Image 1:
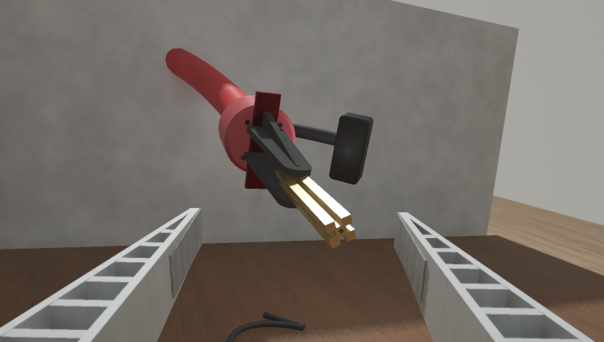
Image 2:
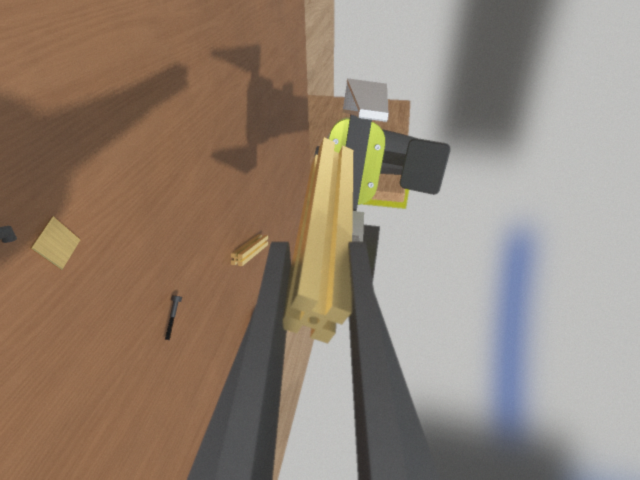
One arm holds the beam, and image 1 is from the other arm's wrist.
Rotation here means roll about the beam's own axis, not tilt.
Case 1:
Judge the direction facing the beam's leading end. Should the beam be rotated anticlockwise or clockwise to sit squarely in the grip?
Clockwise

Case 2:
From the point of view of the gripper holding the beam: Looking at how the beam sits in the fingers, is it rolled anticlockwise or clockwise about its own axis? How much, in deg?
24° clockwise

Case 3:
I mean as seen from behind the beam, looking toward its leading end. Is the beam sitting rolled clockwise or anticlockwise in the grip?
Clockwise

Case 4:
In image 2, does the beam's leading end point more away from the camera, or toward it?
Away

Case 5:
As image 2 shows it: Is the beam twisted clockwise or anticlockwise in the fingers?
Clockwise
